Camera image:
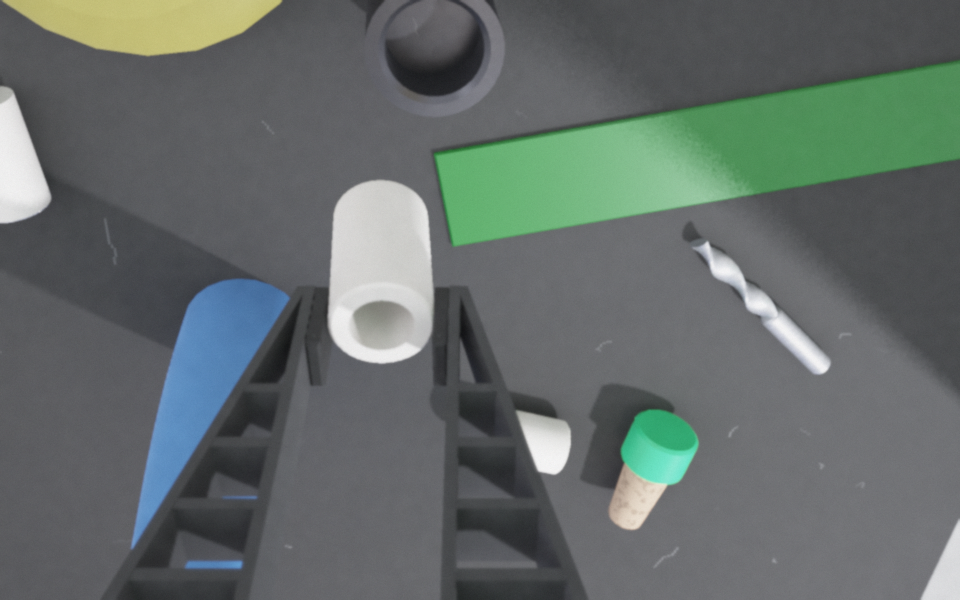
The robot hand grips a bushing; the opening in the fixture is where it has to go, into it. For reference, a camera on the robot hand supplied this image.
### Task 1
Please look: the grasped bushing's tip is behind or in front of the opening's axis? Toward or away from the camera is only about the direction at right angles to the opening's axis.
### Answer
Behind
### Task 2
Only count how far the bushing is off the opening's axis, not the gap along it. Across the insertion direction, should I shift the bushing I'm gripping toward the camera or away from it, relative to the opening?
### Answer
I should shift it toward the camera.
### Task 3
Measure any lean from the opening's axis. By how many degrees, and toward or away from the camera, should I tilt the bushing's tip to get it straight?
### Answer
6 degrees, away from the camera.
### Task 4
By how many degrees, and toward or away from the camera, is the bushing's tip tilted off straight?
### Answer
6 degrees, toward the camera.
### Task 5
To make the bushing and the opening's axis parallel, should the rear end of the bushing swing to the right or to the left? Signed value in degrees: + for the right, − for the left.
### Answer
0
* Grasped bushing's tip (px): (380, 219)
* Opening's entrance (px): (434, 51)
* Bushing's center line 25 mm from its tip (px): (381, 308)
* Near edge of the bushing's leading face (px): (378, 180)
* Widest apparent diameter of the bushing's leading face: 93 px
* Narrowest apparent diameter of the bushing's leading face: 76 px
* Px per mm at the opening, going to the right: 4.9
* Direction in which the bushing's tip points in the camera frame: [-0.08, -0.64, 0.76]
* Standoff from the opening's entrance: 37.4 mm
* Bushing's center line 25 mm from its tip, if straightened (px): (380, 296)
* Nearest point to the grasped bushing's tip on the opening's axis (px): (443, 127)
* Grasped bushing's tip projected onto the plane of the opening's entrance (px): (381, 133)
